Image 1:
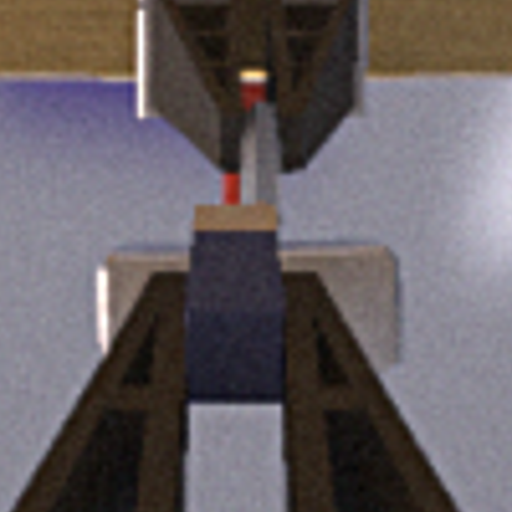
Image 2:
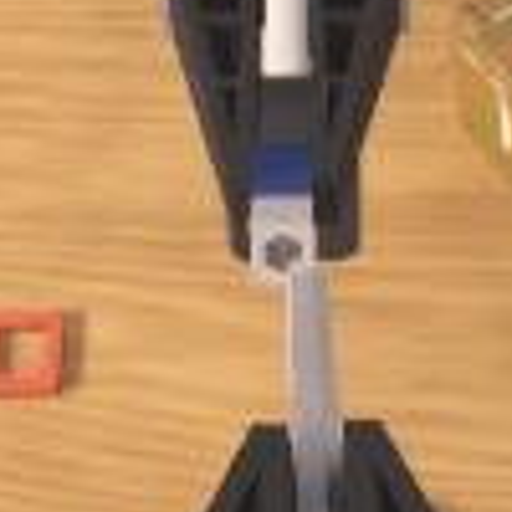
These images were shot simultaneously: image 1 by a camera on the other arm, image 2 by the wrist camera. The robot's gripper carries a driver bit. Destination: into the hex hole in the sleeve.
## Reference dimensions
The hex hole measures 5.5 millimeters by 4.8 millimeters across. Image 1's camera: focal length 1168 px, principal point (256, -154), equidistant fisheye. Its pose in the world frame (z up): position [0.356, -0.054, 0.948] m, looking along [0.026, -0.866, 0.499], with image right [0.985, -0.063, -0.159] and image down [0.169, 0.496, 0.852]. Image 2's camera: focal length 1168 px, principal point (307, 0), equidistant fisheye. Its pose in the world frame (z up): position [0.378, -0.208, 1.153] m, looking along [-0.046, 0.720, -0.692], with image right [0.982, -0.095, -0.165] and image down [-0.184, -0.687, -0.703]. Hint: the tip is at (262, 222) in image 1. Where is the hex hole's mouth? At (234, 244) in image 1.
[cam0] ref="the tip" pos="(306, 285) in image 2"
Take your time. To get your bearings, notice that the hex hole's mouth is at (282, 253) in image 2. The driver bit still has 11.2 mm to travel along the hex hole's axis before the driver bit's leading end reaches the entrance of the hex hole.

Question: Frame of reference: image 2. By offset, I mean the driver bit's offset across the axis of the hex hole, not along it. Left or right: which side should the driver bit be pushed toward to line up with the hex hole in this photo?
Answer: left
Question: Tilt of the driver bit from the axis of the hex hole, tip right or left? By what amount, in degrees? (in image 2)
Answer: Left, 1°
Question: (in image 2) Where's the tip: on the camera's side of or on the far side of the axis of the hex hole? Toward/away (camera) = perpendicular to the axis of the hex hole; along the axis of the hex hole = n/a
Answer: Camera's side
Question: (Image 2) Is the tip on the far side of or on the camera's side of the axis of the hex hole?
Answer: Camera's side
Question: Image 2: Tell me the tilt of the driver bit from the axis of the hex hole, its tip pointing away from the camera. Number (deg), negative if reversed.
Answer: 2
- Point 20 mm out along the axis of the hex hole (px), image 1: (234, 177)
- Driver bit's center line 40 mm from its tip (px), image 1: (260, 125)
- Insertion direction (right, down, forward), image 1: [0.02, 0.05, -1.00]
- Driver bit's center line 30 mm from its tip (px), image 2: (315, 446)
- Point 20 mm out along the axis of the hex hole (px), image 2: (280, 344)
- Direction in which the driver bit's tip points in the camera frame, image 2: [-0.03, -0.26, 0.96]
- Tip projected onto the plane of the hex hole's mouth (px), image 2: (305, 238)
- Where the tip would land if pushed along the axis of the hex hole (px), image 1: (264, 263)
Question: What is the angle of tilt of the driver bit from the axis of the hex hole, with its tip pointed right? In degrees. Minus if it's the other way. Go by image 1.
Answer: -1
